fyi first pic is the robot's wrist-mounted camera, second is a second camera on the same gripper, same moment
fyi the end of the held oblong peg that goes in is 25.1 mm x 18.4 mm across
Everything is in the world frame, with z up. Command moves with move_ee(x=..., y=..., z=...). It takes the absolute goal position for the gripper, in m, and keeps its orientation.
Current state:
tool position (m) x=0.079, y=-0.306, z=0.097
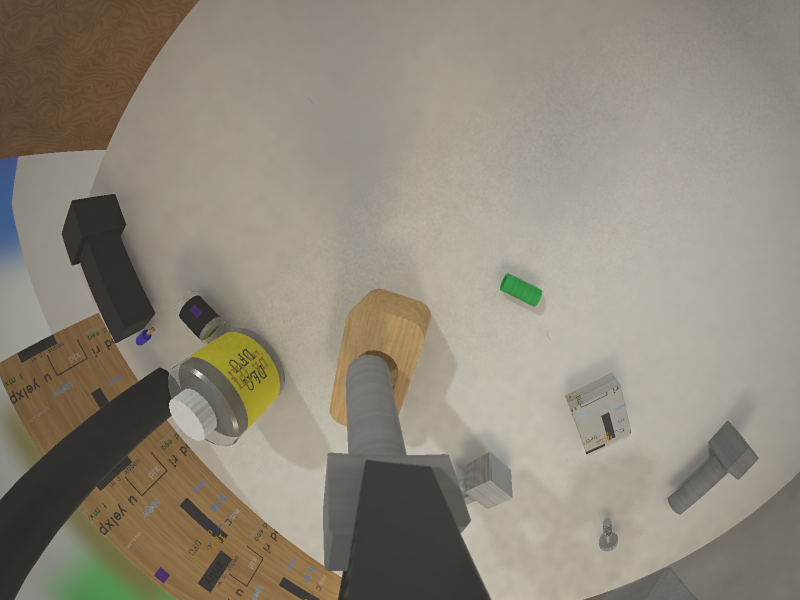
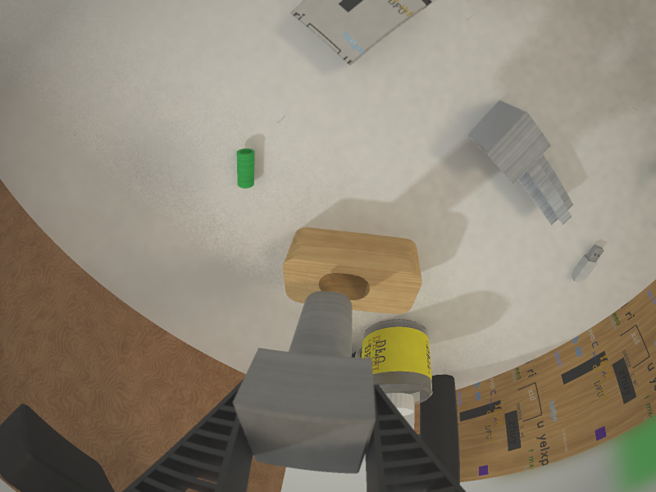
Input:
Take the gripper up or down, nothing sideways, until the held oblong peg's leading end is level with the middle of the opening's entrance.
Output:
move_ee(x=0.079, y=-0.306, z=0.084)
